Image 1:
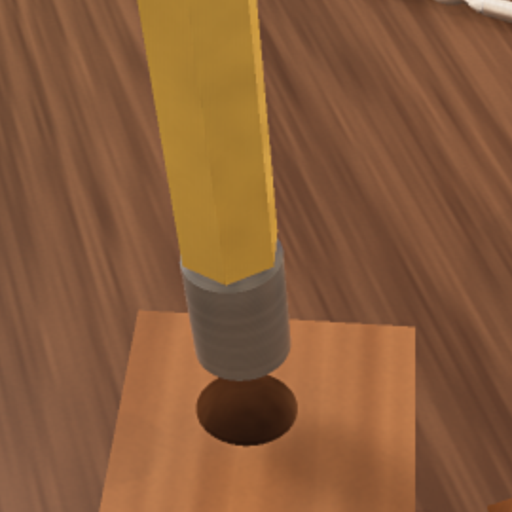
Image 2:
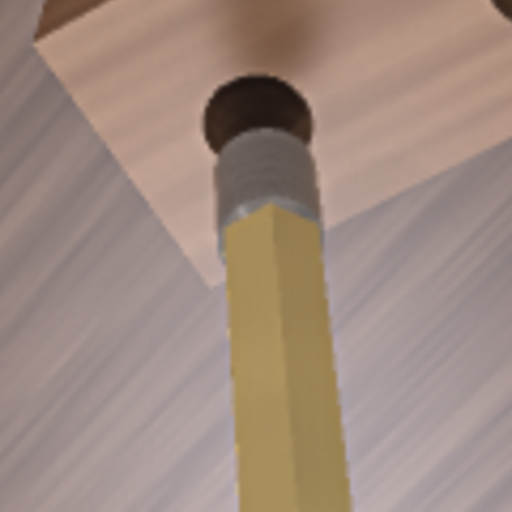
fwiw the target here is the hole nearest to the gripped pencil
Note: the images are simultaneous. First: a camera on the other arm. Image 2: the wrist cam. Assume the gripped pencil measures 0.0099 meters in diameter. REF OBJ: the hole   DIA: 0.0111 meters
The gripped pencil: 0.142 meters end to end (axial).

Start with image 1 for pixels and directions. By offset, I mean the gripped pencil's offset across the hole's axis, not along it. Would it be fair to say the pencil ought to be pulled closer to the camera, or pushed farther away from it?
pushed
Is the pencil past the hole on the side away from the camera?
No
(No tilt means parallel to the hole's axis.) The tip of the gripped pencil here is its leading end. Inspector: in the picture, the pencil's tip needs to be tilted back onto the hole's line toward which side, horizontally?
Left
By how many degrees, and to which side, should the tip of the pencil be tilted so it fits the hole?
5° to the left
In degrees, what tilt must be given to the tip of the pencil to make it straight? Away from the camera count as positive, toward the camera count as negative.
-2°
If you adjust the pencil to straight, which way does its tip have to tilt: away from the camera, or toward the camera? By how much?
Toward the camera, 2 degrees
